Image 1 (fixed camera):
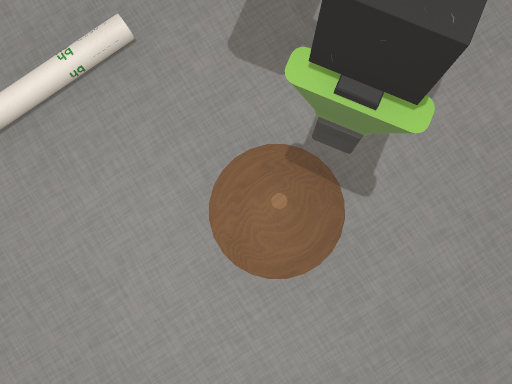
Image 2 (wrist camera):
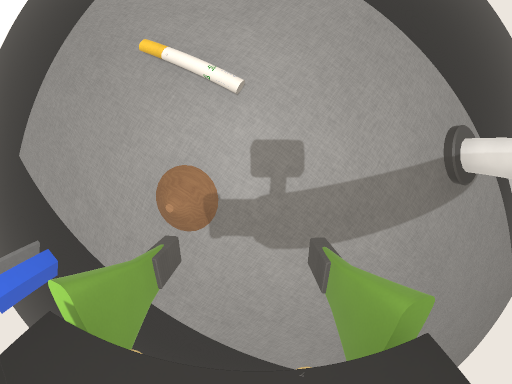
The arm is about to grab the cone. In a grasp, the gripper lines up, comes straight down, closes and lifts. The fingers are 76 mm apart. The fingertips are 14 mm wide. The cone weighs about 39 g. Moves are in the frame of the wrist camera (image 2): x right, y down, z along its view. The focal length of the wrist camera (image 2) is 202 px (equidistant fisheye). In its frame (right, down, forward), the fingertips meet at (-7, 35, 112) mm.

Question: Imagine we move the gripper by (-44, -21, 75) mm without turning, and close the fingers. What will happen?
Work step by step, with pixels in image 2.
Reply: Open fingertips: (166, 205) and (242, 206)
Their height above the table: 20 mm
Way in: a finger hits the cone at (162, 204).
Answer: A finger hits the cone on the way in.
